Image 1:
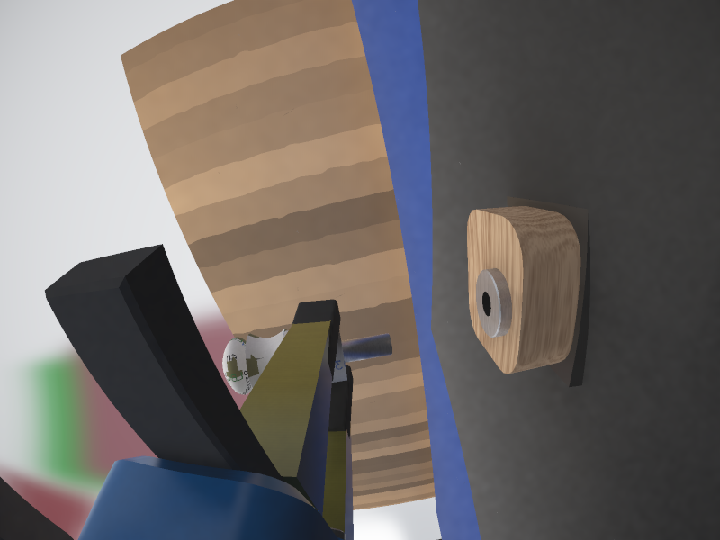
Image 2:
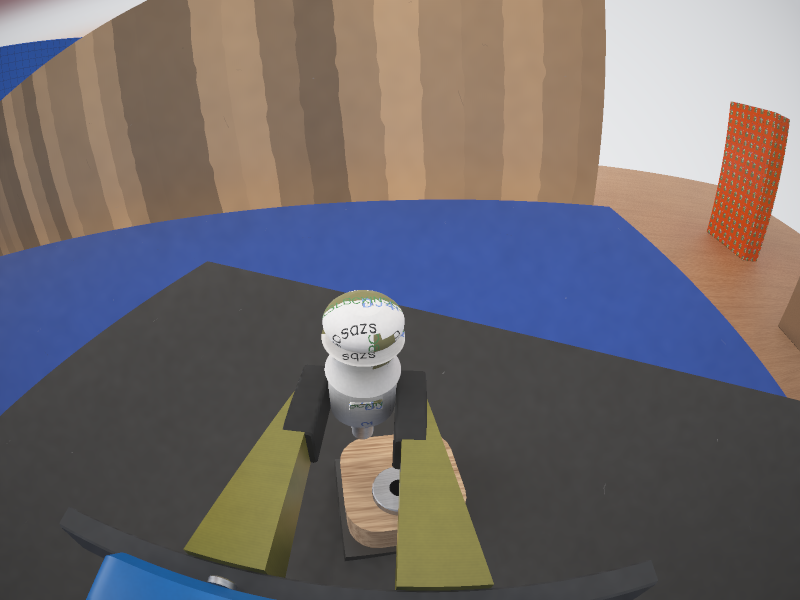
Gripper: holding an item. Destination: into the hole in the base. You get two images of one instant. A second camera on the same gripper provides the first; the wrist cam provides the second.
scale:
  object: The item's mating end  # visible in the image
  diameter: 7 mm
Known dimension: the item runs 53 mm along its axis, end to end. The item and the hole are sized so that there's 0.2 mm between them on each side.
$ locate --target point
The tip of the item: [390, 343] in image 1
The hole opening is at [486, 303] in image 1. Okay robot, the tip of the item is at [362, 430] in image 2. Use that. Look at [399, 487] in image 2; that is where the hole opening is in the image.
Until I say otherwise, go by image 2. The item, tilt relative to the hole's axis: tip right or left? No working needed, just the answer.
Left
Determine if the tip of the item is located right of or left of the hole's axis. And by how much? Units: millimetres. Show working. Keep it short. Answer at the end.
Tip at [362, 430], hole at [399, 487]
Gap along the axis ≈ 29.5 mm
Pushed straight in, it lands at [364, 476]
Its miss has a component of 35.3 px left
Scale that way ≈ 2.63 px/mm
Offset = 35.3 / 2.63 = 13.4 mm
Final answer: Left, 13.4 mm
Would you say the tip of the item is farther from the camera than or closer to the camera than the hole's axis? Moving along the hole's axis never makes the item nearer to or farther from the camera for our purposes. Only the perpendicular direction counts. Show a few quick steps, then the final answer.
Image 2: tip at [362, 430], hole at [399, 487]
Image 1: tip at [390, 343], hole at [486, 303]
Let g be the gap along the axis, d the offset away from image 2's camera, and s the offset to the right in image 2
s ≈ -13.4 mm
In image 2 it looks 17.3 mm out along the axis: 0.49 g + 0.87 d + 0.08 s = 17.3
In image 1 it looks 31.6 mm out along the axis: 0.94 g + 0.28 d - 0.19 s = 31.6
Solving: g = 29.6 mm, d = 4.5 mm
Final answer: Farther
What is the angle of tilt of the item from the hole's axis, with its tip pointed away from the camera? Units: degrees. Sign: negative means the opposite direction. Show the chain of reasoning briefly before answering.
If it were straight, the item would be seen about 38° from end-on
It's seen about 31° from end-on
Its back end leans 38 - 31 = 7° closer to the camera, so its tip points farther from the camera
Final answer: +7
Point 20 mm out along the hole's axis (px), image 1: [421, 312]
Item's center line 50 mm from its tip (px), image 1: [236, 366]
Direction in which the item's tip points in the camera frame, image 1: [0.99, -0.15, 0.08]
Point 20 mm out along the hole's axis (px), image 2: [402, 459]
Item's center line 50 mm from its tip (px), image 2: [363, 315]
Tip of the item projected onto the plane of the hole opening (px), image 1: [478, 331]
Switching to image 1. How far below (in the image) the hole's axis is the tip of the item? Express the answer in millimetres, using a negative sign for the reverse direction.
+8.1
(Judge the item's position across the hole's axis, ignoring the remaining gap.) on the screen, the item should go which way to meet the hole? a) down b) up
b
